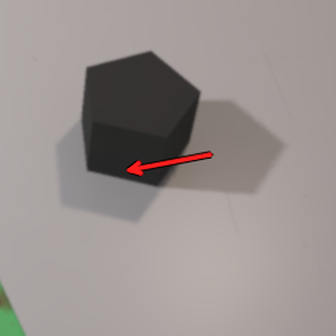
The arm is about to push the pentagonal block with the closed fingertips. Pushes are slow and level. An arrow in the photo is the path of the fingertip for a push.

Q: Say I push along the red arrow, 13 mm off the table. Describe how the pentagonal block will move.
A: It slides, and turns clockwise by about 35° (seen from above).
